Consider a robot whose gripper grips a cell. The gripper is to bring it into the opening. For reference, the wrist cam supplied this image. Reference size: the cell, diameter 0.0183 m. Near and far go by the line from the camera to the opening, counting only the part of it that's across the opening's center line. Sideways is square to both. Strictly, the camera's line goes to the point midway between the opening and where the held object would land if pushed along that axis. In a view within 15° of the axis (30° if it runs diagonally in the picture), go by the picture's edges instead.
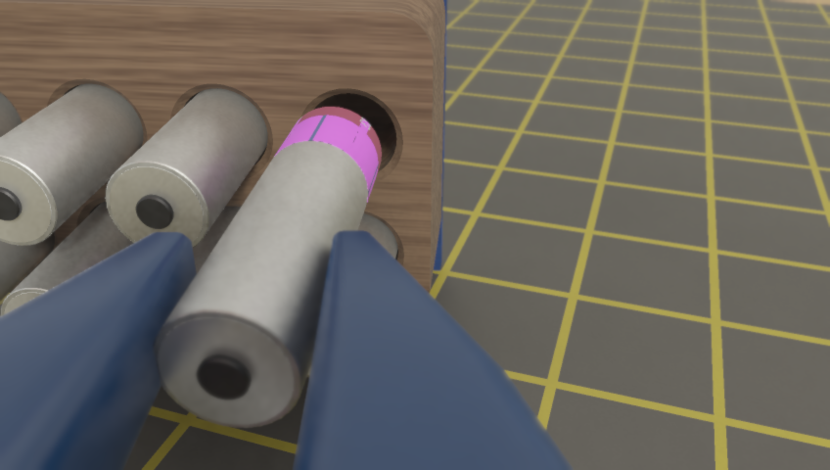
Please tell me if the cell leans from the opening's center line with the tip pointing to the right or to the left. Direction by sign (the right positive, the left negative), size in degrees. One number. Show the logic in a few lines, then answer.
Tip at (335, 150)
50 mm back along its center line: (262, 300)
If it were straight, that would be at (262, 300)
The difference has a component of 0.4 px to the left
At about 7.43 px/mm, that's 0.4 / 7.43 = 0.1 mm
Its tail end leans asin(0.1 / 50) = 0° that way
Answer: 0
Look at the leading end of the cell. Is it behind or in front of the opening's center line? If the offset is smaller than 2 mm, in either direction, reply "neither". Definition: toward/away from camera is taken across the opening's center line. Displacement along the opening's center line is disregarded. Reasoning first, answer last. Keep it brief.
Tip at (335, 150), opening at (350, 139)
Gap along the axis ≈ 10.1 mm
Pushed straight in, it lands at (345, 130)
Its miss has a component of 6.1 px toward the viewer
Scale that way ≈ 4.37 px/mm
Offset = 6.1 / 4.37 = 1.4 mm
Answer: neither
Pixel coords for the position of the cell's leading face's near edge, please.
(353, 111)
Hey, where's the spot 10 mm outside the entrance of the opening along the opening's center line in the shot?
(340, 159)
